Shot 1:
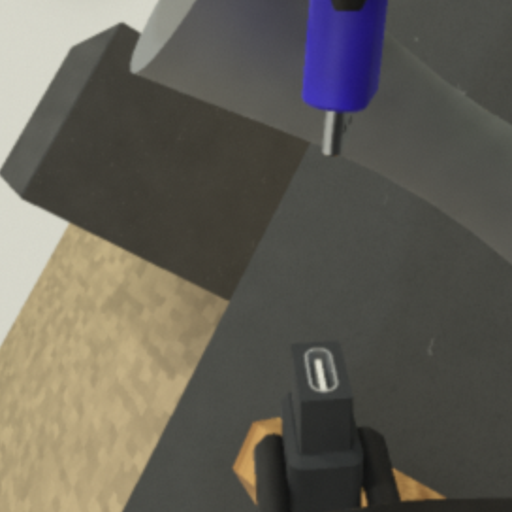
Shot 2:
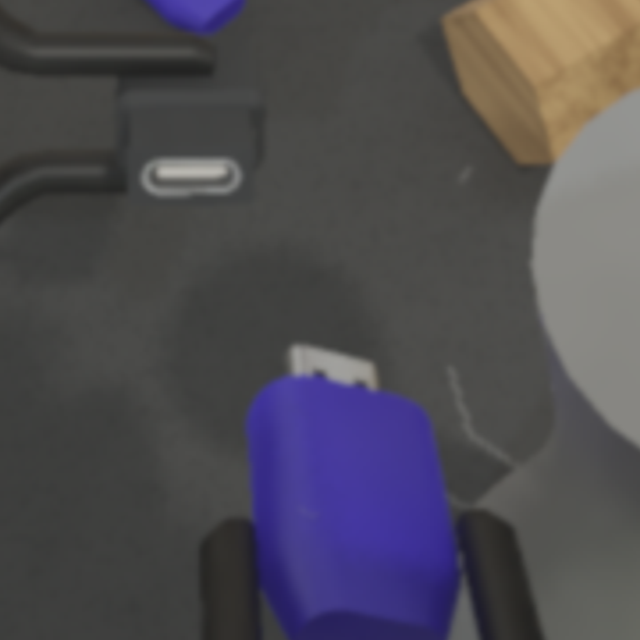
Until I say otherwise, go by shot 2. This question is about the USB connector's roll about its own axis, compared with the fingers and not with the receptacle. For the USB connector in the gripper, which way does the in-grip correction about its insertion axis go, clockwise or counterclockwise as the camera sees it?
counterclockwise

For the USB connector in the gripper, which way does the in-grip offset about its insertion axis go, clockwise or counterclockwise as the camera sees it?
clockwise

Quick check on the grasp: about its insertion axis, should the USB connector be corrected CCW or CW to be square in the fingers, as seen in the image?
CCW

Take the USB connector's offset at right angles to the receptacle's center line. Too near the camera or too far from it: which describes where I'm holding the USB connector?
Too far from it.

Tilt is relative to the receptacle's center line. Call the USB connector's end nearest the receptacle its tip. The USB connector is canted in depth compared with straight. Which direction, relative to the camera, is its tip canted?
Toward the camera

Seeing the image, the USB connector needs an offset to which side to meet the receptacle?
The left

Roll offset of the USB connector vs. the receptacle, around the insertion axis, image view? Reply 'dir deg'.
cw 20

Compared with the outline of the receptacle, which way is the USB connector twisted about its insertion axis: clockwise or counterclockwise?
It's twisted clockwise.

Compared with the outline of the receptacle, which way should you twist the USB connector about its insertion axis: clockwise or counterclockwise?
Twist it counterclockwise.
